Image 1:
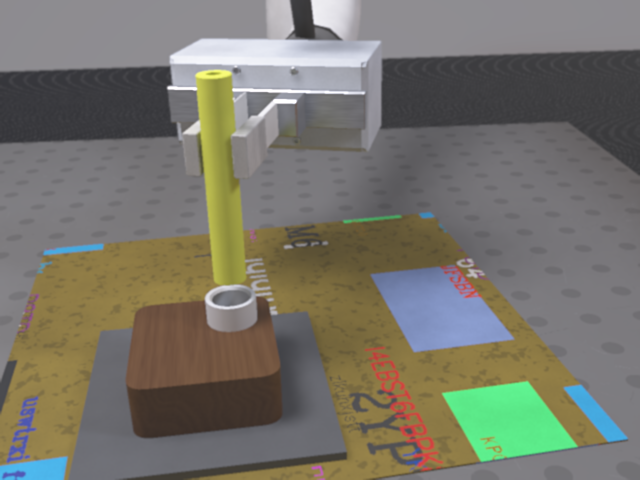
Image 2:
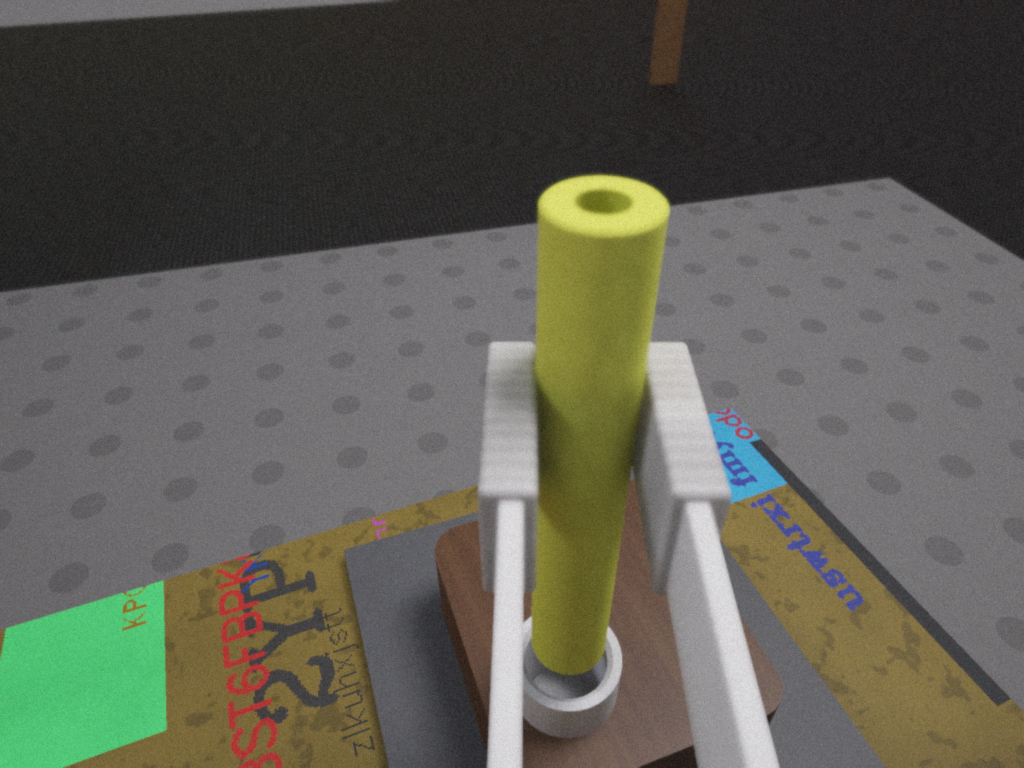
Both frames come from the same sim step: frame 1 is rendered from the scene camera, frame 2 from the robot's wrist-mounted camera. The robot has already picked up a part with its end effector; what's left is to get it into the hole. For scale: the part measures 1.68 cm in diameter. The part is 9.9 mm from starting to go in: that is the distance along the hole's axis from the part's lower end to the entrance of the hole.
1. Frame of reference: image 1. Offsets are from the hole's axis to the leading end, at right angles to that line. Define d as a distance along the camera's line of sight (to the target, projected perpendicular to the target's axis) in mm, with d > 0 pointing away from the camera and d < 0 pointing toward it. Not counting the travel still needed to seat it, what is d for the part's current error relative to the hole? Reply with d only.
1
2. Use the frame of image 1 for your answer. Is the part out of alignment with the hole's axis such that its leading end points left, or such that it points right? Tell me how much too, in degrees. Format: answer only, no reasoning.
0°
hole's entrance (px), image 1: [230, 296]
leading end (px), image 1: [230, 278]
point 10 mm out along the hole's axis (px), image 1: [229, 279]
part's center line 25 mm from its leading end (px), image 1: [226, 234]
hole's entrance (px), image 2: [566, 655]
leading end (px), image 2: [568, 639]
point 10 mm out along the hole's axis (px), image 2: [568, 633]
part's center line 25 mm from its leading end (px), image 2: [573, 574]
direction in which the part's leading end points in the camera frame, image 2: [0.01, 0.77, 0.64]
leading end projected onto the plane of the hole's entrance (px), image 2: [566, 661]
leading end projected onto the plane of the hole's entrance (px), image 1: [231, 295]
